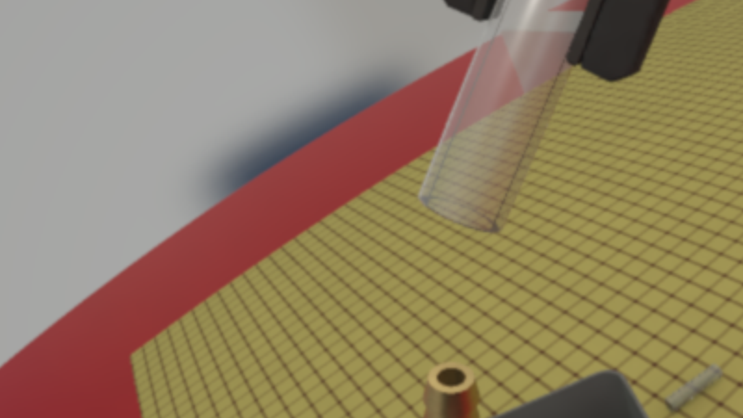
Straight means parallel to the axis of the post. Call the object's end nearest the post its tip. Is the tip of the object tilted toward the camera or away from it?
toward
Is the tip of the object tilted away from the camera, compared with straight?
No
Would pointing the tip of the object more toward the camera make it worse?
Yes
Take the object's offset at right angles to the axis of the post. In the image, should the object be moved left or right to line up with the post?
Left
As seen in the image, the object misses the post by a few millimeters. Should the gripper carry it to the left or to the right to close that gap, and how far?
To the left, 1 mm
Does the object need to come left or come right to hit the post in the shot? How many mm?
Left, 1 mm
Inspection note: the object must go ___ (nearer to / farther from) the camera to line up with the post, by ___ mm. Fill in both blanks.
Nearer to, 2 mm
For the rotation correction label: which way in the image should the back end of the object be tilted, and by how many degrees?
Left, 21.9°
